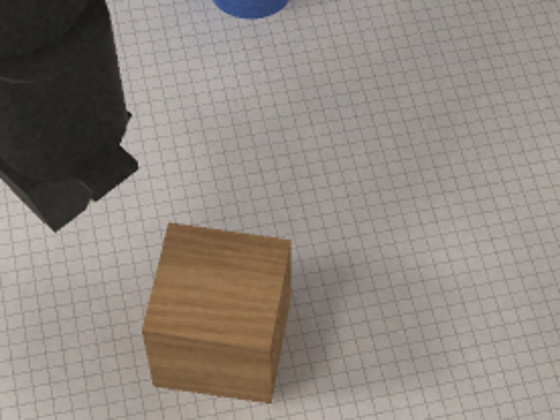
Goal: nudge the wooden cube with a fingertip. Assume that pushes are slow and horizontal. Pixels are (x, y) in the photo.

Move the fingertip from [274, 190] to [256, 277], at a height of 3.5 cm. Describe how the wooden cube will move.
It slides, and turns clockwise by about 25° (seen from above).
